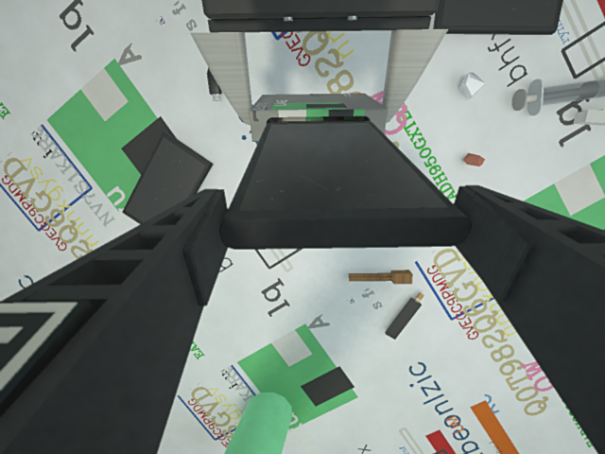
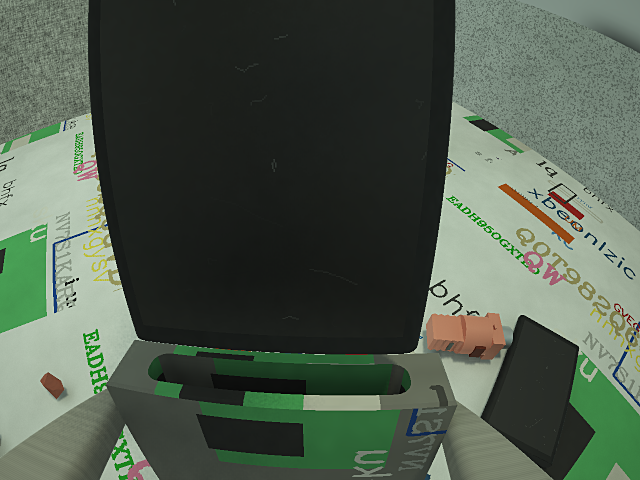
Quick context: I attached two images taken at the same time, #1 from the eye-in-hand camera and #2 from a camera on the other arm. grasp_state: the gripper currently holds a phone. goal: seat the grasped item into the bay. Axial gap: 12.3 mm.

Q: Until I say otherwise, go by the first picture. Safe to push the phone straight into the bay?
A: Yes. It's lined up and straight, so guide it straight in.

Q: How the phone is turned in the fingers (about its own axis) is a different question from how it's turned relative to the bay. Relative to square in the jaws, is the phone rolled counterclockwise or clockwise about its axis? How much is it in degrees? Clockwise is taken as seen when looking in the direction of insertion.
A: 0.0 deg
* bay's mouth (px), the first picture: (318, 125)
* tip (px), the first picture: (319, 130)
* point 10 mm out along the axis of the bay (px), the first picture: (319, 129)
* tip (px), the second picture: (270, 339)
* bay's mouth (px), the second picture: (274, 377)
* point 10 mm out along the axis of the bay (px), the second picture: (271, 346)
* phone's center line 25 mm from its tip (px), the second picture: (263, 234)
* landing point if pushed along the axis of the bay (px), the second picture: (274, 377)
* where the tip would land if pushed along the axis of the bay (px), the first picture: (318, 125)
